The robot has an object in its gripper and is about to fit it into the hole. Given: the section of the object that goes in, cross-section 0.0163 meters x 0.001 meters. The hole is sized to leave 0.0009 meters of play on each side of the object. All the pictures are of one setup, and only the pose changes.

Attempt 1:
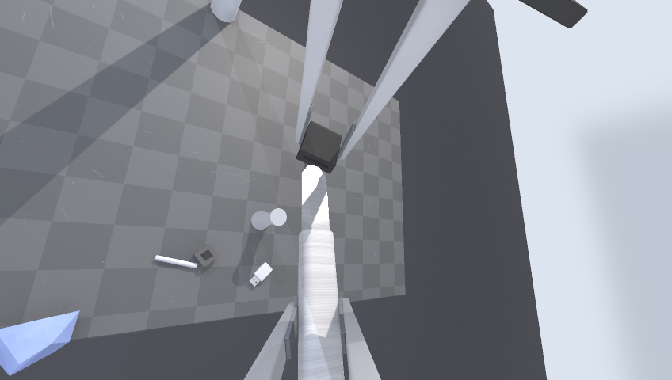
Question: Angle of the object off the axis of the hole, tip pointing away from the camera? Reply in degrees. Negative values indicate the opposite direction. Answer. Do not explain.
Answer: -2

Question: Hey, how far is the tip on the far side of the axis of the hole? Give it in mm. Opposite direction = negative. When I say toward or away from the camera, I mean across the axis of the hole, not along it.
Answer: -0.1

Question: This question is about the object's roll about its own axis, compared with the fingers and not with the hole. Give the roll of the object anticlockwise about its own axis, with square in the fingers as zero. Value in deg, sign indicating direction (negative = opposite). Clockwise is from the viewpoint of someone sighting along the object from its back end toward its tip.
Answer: -25
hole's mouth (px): [315, 162]
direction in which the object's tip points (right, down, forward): [-0.08, -0.84, 0.54]

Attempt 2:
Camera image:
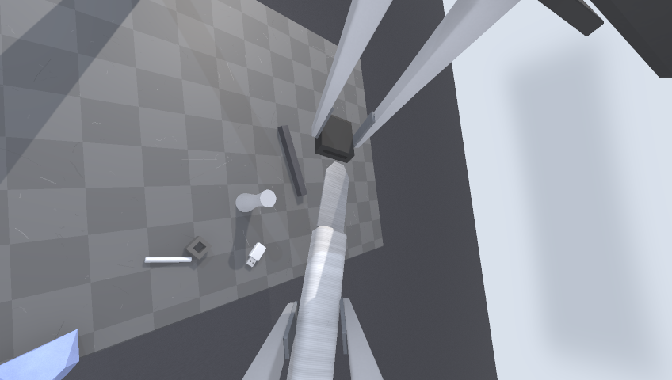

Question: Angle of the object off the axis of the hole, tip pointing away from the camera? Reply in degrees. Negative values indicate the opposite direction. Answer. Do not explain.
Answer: 2

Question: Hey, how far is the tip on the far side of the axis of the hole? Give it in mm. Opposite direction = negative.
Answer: -3.7

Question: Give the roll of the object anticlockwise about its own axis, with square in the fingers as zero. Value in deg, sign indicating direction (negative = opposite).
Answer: -31
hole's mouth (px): [335, 154]
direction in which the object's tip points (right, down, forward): [0.11, -0.86, 0.50]

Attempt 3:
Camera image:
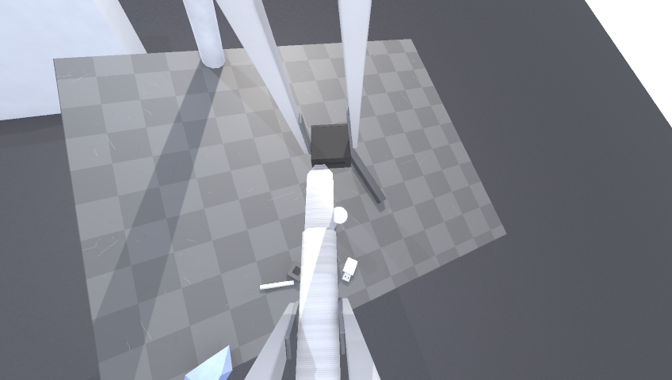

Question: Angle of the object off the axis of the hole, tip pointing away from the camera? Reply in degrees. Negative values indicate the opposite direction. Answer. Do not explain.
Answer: 0

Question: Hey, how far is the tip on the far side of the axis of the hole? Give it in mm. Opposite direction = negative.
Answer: 0.6

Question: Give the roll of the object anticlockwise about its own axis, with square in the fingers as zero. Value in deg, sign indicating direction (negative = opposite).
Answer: 0
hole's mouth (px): [331, 163]
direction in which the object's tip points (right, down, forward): [-0.03, -0.85, 0.53]
